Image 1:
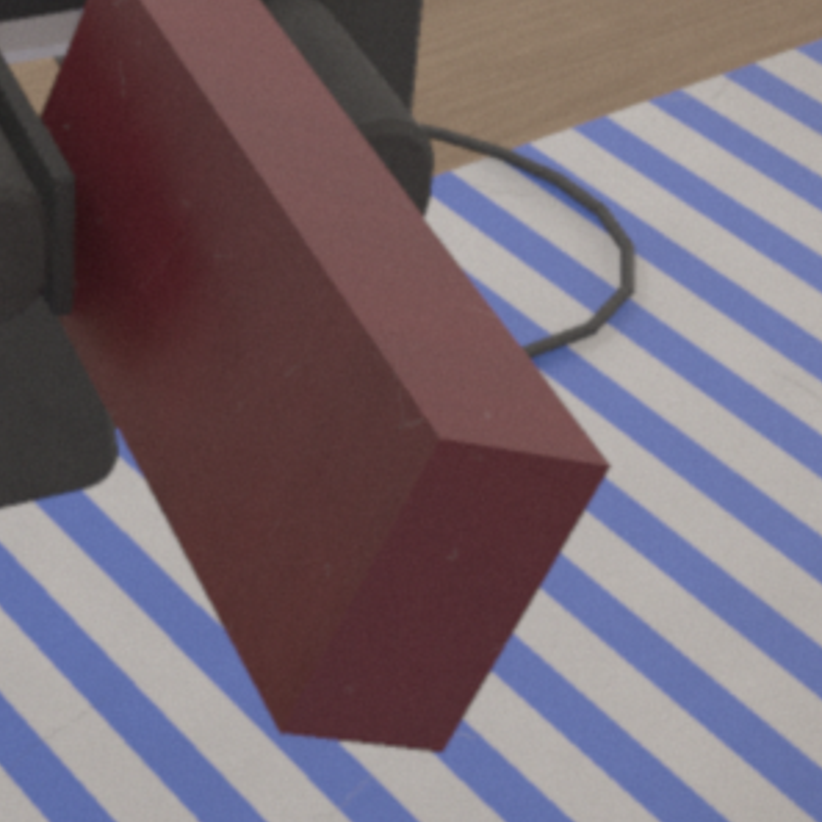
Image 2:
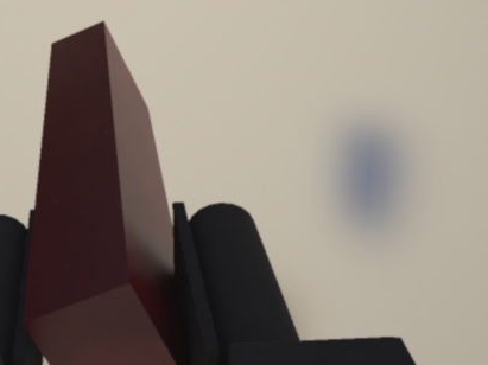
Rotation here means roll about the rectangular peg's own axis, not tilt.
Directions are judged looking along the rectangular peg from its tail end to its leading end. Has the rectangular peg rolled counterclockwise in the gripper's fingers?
yes
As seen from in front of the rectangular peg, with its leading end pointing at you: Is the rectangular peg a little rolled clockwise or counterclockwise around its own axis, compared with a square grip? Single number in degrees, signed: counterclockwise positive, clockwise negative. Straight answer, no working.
-22
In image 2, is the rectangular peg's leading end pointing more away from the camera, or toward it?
away
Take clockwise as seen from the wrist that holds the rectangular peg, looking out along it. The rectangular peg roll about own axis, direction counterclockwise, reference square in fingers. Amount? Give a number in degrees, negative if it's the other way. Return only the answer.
+22
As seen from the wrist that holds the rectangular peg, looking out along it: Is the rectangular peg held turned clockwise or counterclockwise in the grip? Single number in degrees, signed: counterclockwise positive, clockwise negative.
+22
